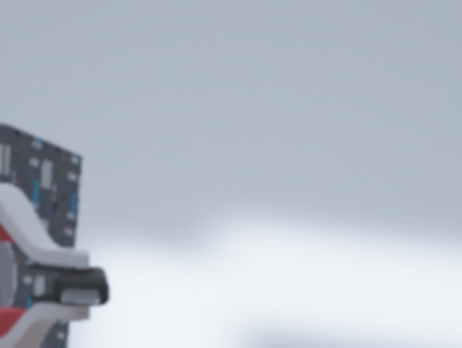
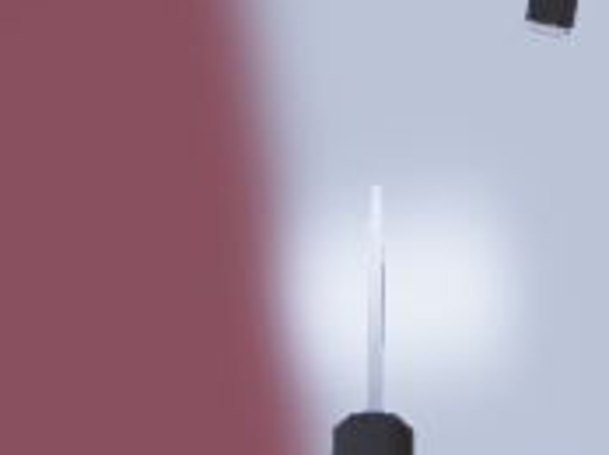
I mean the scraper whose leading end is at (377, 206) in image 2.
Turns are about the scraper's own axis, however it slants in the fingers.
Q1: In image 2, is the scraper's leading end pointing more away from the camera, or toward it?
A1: away
